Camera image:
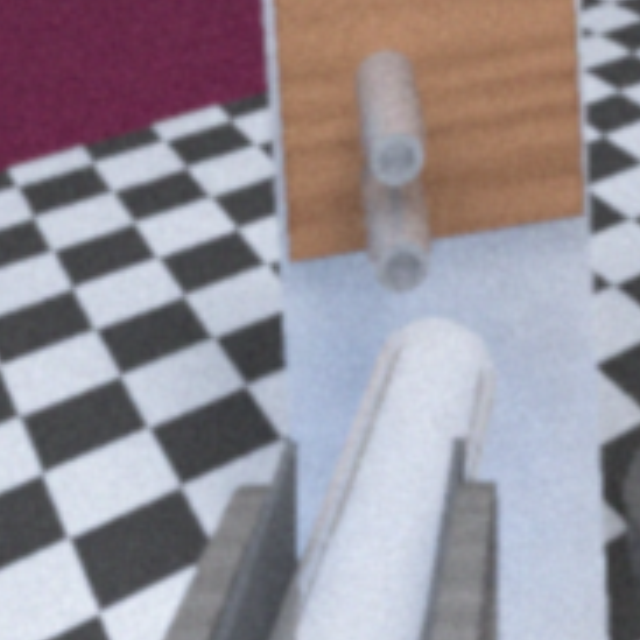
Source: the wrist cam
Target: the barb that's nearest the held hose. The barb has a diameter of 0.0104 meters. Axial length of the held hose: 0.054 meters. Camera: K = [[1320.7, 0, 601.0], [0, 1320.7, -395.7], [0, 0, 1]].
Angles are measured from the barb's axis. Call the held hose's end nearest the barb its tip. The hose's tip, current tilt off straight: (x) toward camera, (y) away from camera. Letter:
y
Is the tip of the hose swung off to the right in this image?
Yes.
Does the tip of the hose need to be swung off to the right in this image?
No.
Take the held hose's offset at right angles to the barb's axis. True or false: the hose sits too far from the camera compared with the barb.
False
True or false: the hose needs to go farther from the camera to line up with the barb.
True
